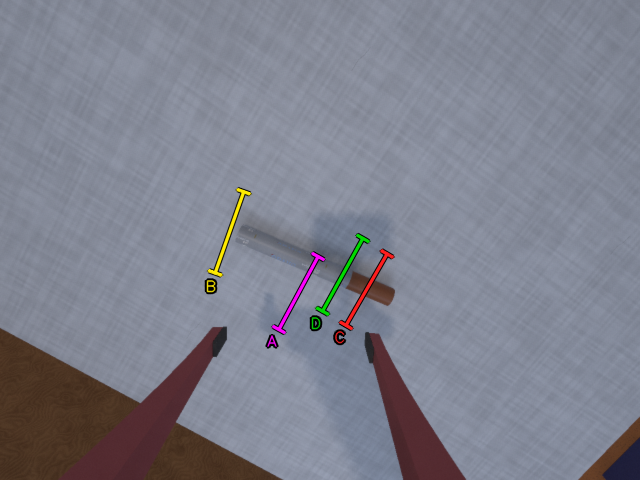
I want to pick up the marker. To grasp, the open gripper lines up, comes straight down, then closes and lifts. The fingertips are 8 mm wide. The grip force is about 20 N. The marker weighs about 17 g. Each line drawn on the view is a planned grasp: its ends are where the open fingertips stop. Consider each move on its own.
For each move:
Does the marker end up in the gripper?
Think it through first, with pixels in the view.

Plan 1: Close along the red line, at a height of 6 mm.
Open fingertips: [346, 325] and [387, 253]
Way in: clear.
The fingers overlap it by 11 mm from their tips.
Width at the pads: 16 mm
Once gripped, the pads press on it head-on.
Weight: about 17 g
Center of mass: [316, 266], 49 mm horizontally from the middle of where it's gripped
The pads can hold that.
Answer: Yes.

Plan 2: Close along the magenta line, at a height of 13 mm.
Open fingertips: [278, 329] and [318, 256]
Way in: clear.
The fingers overlap it by 3 mm from their tips.
They only catch its edge, so the first finger pushes it aside.
Answer: No.
